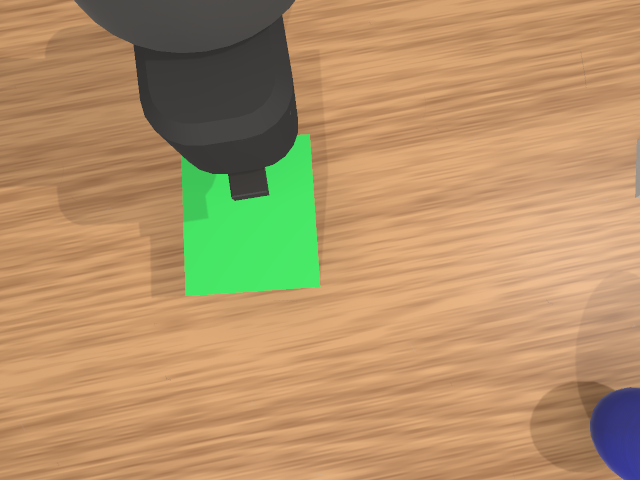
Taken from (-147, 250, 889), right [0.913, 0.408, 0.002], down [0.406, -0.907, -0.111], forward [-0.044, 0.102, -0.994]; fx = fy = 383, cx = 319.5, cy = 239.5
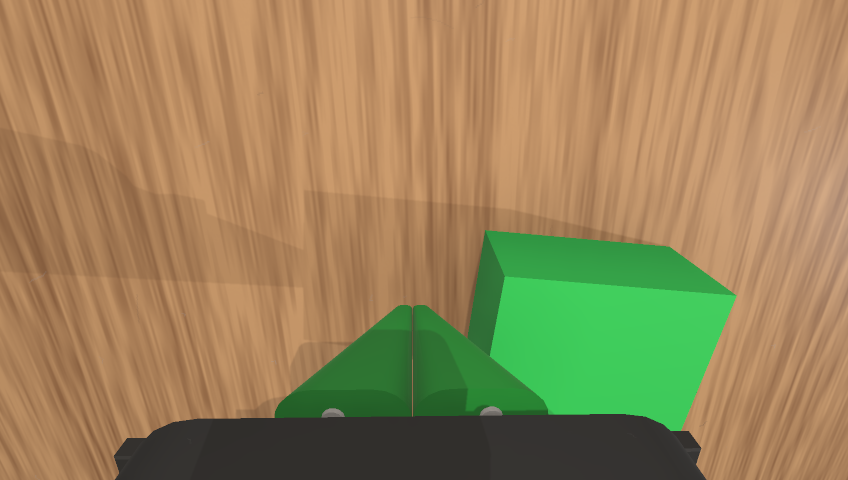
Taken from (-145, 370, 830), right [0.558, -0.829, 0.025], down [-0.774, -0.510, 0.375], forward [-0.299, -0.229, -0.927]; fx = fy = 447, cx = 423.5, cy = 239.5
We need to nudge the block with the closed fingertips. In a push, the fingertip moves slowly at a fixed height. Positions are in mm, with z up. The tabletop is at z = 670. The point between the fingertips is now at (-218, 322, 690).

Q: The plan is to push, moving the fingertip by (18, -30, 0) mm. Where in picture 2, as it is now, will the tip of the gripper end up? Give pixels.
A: (506, 321)

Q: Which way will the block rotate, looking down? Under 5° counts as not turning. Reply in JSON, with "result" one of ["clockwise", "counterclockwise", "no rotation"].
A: {"result": "no rotation"}
